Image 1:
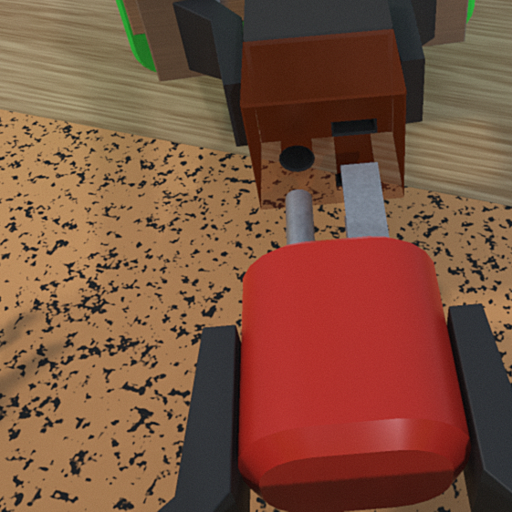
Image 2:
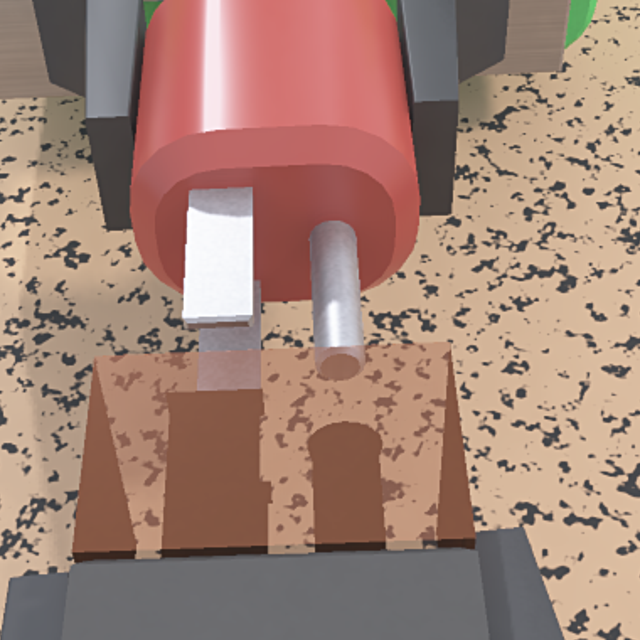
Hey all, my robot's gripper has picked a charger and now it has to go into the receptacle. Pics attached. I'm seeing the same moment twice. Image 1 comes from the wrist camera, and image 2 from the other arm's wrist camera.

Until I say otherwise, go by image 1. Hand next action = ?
It's lined up and straight, so push it straight in.
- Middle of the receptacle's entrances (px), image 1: (328, 156)
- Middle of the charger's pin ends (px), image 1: (331, 194)
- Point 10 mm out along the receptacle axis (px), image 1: (331, 194)
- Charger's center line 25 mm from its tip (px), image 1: (341, 308)
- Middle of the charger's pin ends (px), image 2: (278, 369)
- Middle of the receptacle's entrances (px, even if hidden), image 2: (279, 448)
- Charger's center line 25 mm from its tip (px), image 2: (275, 198)
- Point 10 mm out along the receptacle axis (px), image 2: (278, 365)
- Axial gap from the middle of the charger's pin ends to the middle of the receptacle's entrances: 10 mm
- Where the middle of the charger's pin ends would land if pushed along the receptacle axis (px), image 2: (279, 450)
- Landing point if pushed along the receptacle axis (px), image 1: (328, 157)
